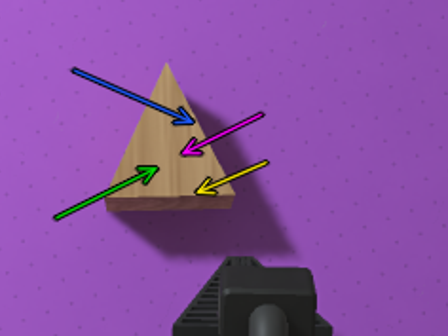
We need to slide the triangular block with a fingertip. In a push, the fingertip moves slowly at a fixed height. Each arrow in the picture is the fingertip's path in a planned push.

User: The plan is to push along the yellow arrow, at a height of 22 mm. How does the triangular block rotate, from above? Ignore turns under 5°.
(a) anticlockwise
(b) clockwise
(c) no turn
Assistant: b
